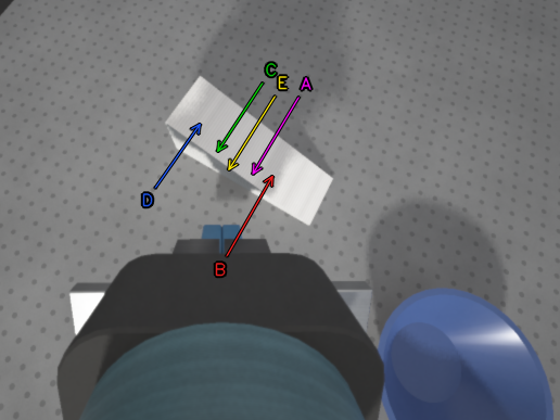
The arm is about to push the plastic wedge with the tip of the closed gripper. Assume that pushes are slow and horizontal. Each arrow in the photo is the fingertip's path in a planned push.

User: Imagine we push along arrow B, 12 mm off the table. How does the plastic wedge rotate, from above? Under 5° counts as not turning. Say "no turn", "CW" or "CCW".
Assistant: CCW
